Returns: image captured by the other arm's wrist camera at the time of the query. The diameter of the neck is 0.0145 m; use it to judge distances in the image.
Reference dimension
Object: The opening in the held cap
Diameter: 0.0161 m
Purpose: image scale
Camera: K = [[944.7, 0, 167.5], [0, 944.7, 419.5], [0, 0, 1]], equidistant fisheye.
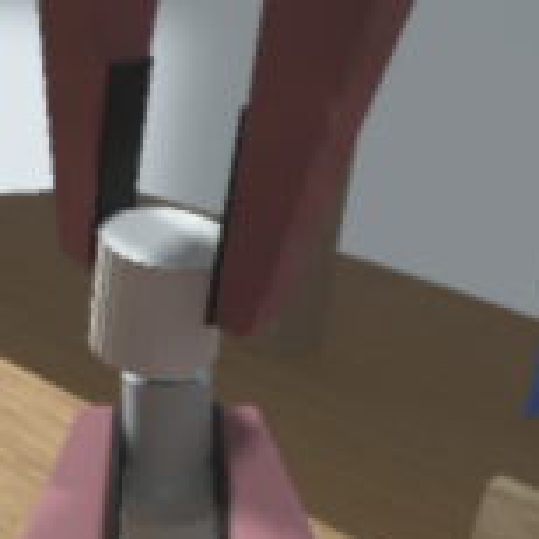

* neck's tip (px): [167, 369]
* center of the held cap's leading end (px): [153, 343]
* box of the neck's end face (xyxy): [123, 355, 211, 385]
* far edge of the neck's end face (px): [167, 355]
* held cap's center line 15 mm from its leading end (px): [165, 259]
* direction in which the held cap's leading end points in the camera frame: [-0.12, 0.79, 0.60]
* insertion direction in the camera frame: [0.00, 0.92, 0.39]
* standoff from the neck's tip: 6.0 mm
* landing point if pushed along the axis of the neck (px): [154, 378]
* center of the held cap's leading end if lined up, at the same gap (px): [167, 335]

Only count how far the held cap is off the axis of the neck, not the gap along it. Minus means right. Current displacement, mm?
2.2 mm

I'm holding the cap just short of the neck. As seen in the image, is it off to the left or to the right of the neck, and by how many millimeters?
To the left, 2.2 mm

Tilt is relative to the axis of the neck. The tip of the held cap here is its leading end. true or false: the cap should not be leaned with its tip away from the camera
true

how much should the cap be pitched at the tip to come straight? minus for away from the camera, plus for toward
+14°

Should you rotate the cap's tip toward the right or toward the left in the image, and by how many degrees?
Toward the right, 7°

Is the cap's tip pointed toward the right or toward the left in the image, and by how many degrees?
Toward the left, 7°

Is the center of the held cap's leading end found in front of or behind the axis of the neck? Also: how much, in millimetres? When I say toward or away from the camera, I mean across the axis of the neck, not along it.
in front, 4.2 mm

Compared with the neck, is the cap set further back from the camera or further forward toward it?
Further forward
